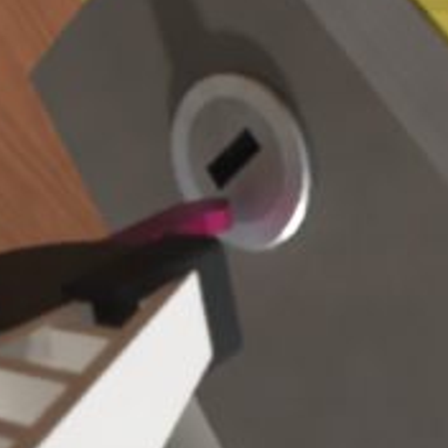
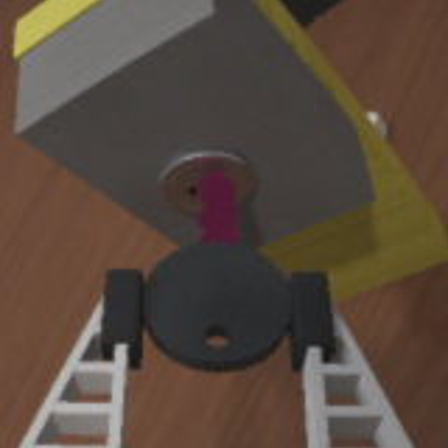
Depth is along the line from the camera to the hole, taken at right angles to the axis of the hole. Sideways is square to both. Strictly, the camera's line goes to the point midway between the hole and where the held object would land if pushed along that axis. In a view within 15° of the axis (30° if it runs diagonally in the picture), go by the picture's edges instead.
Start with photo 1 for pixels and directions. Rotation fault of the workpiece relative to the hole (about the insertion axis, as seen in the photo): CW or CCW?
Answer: CW
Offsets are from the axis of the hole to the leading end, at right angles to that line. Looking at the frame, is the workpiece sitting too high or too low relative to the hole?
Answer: Too low
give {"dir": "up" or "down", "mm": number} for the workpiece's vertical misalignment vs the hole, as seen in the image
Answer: {"dir": "down", "mm": 4.7}
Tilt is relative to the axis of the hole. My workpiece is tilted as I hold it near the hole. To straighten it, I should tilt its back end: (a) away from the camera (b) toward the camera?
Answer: a
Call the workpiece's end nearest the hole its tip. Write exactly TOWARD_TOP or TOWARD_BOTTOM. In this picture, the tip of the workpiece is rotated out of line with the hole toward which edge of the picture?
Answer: TOWARD_TOP
